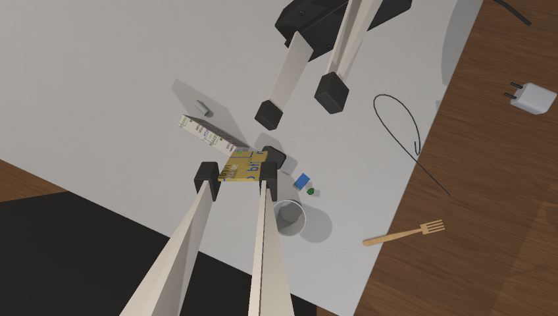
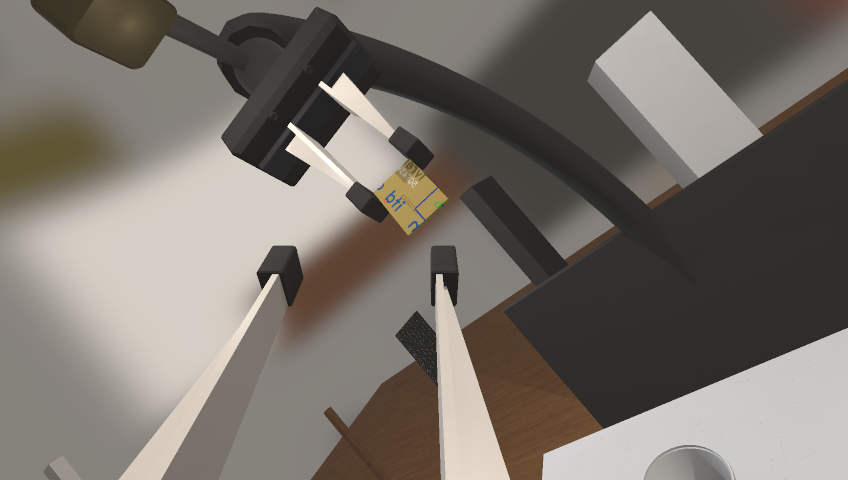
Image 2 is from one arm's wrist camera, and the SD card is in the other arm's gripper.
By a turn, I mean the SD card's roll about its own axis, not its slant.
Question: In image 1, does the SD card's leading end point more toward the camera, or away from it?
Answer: away
